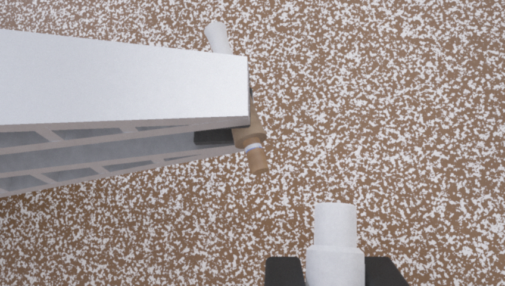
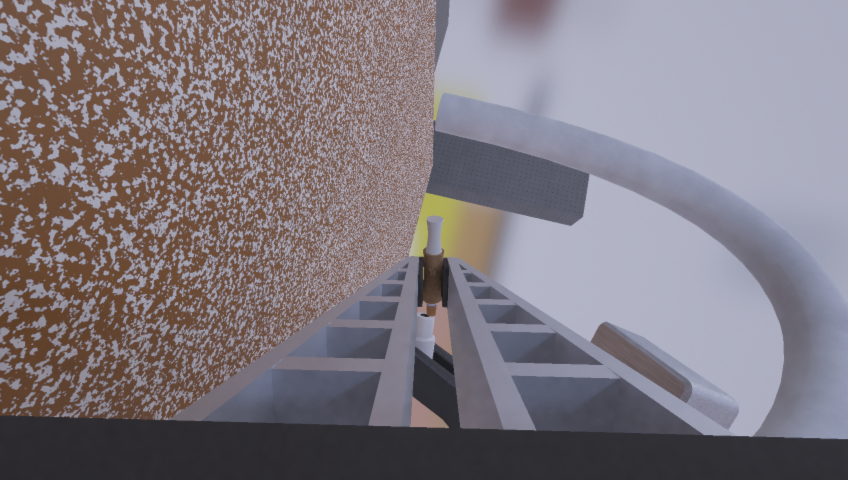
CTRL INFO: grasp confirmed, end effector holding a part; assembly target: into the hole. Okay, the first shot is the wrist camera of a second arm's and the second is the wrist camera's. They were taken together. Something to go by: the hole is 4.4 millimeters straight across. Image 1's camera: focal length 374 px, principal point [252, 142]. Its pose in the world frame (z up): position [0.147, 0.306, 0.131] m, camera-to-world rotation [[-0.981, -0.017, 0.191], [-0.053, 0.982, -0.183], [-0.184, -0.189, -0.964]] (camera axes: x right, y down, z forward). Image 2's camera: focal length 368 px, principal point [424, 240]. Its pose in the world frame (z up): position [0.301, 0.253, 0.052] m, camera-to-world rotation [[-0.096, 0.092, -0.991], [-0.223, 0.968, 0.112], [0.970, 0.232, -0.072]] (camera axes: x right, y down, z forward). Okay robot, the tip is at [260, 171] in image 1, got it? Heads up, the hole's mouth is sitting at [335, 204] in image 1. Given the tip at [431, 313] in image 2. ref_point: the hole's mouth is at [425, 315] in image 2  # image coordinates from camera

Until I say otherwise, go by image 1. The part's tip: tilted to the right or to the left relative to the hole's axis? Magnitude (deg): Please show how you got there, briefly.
Tip at [260, 171]
30 mm back along its center line: [225, 62]
If it were straight, that would be at [268, 49]
The difference has a component of 43.8 px to the left
At about 4.04 px/mm, that's 43.8 / 4.04 = 10.8 mm
Its rear end leans asin(10.8 / 30) = 21° that way, so its tip points to the right
=> 21° right

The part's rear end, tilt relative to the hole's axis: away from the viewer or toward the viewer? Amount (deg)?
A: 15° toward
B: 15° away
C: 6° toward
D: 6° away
D

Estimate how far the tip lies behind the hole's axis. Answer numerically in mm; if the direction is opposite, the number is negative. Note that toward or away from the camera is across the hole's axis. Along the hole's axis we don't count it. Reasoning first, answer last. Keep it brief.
Image 1: tip at [260, 171], hole at [335, 204]
Image 2: tip at [431, 313], hole at [425, 315]
Let g be the gap along the axis, d the offset away from image 1's camera, and s the offset to the right in image 1
s ≈ -16.2 mm
In image 1 it looks 6.4 mm out along the axis: 0.99 g - 0.12 d - 0.01 s = 6.4
In image 2 it looks 2.3 mm across the axis (right is positive): -1.0 d - 0.02 s = 2.3
Solving: g = 6.1 mm, d = -2.0 mm
=> -2.0

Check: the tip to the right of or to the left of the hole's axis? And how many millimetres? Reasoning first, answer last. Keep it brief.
Tip at [260, 171], hole at [335, 204]
Gap along the axis ≈ 6.1 mm
Pushed straight in, it lands at [259, 199]
Its miss has a component of 76.5 px to the left
Scale that way ≈ 4.71 px/mm
Offset = 76.5 / 4.71 = 16.2 mm
=> 16.2 mm left
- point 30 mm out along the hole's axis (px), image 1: [336, 76]
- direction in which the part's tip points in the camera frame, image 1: [0.28, 0.88, -0.38]
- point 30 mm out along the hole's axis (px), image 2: [434, 247]
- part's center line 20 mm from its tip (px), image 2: [432, 270]
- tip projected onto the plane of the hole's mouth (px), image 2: [429, 328]

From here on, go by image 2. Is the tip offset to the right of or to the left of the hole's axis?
right
